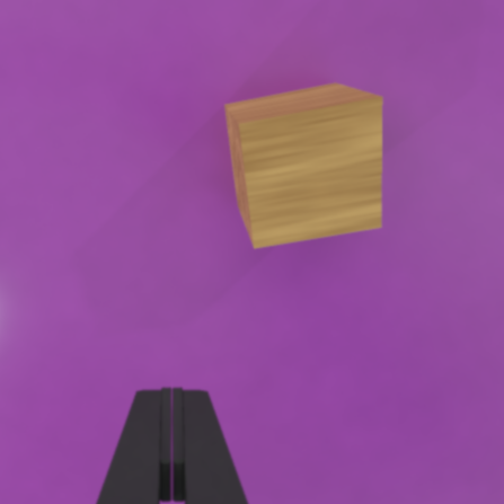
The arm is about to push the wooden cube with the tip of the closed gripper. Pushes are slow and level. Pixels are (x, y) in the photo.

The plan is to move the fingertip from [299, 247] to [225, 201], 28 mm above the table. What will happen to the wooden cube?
It slides, and turns clockwise by about 30° (seen from above).
